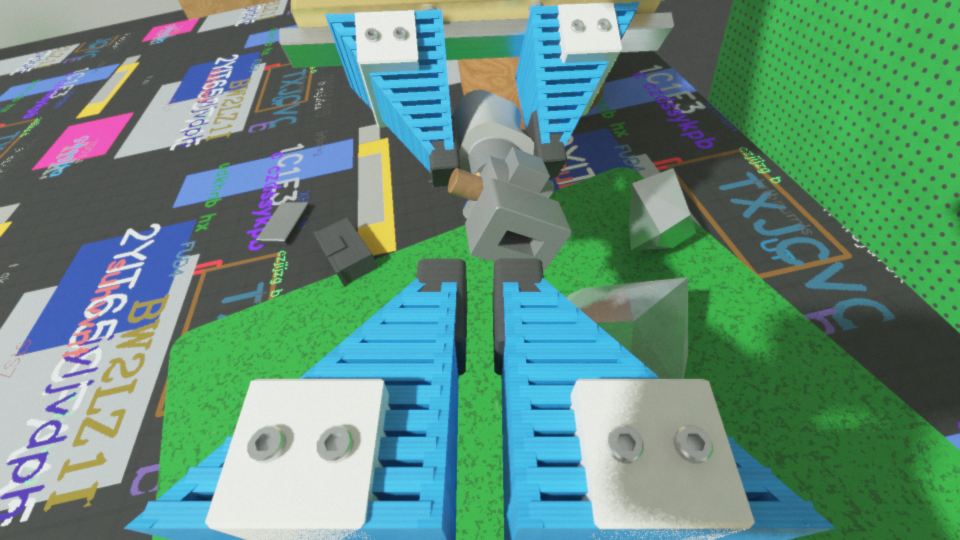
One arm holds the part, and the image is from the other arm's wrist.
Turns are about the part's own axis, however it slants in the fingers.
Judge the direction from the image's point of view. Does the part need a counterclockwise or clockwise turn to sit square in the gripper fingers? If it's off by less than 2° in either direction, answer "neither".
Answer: counterclockwise
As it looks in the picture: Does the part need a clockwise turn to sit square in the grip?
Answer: no
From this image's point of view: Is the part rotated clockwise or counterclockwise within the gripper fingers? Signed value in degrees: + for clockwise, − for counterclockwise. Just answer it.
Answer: 26.0
